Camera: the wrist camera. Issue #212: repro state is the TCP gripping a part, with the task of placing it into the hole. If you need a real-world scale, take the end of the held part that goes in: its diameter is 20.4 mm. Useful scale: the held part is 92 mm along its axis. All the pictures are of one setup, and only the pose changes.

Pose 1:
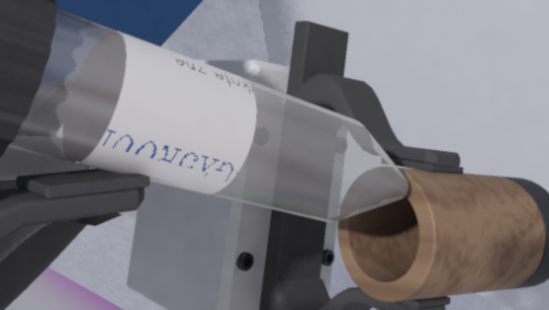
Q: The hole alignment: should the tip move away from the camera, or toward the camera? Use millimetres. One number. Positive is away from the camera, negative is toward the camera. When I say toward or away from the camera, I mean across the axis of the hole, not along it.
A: 8.0
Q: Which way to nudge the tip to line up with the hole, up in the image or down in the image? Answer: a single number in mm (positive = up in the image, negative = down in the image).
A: -9.5
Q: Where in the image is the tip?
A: (398, 187)

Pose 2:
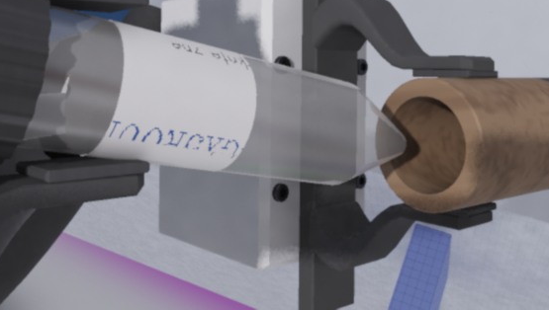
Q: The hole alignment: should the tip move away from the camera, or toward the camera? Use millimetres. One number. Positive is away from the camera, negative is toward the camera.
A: -3.9
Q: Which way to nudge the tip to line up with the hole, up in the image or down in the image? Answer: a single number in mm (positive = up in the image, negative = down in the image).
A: -0.7
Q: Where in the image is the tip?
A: (396, 144)

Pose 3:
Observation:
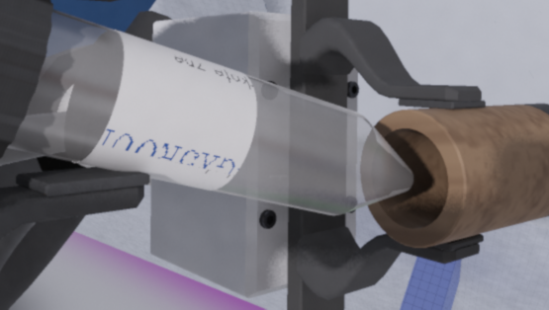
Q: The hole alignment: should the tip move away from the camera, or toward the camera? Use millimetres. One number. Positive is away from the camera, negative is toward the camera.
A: 0.0
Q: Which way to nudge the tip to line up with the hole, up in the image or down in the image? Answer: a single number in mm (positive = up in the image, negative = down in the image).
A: 0.2
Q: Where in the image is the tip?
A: (404, 179)

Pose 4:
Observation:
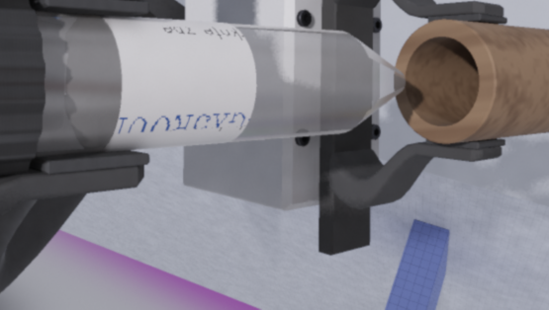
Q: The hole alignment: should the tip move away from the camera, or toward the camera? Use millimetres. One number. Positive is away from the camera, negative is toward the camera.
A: 0.0
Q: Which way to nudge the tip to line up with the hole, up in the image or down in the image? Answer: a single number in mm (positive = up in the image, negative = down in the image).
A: 0.0
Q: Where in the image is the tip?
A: (396, 81)

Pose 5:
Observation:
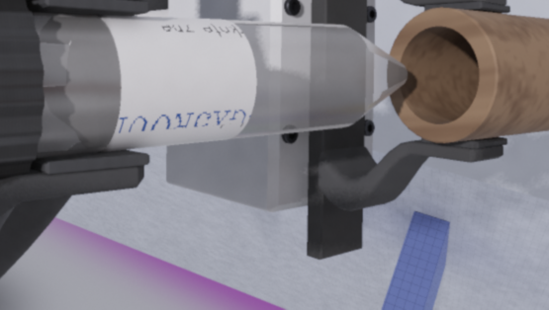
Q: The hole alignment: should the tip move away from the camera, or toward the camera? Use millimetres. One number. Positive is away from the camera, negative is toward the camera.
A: -6.5
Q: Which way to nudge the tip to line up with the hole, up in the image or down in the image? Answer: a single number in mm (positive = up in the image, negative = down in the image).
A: -0.2
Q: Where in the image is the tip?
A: (398, 74)

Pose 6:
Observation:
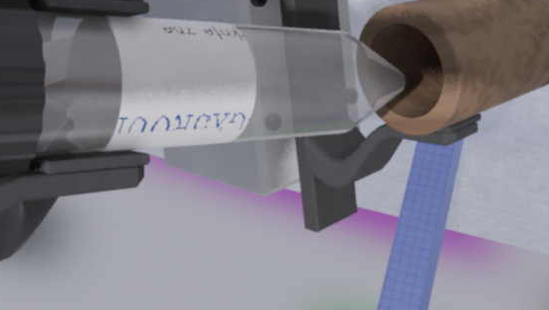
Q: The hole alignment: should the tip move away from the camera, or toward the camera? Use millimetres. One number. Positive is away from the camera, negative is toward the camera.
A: -2.0
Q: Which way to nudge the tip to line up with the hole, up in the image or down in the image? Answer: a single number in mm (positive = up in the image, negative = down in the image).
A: 1.7
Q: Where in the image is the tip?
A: (396, 81)

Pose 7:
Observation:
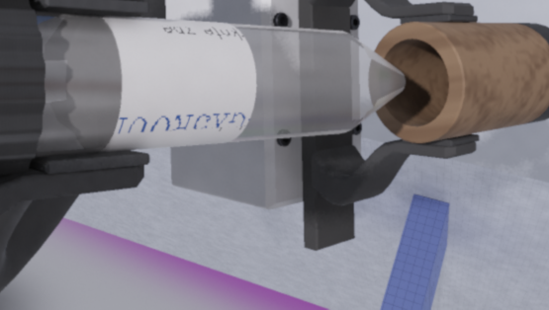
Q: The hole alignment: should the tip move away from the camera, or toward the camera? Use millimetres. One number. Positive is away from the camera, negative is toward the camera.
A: 6.5
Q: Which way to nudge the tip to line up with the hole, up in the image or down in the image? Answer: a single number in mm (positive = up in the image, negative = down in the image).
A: -0.5
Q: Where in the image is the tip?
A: (396, 81)

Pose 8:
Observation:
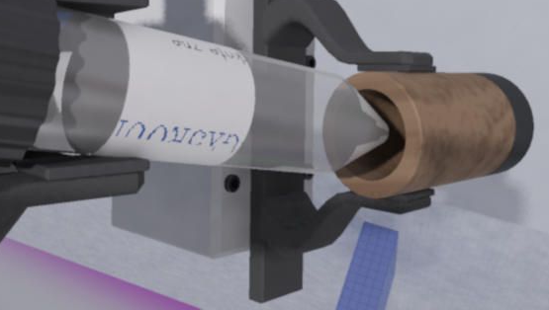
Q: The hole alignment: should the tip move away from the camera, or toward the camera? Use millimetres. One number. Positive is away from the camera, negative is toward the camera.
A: 4.8
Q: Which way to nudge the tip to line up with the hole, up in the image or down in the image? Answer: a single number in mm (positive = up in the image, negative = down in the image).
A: -0.3
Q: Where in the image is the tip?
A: (379, 132)
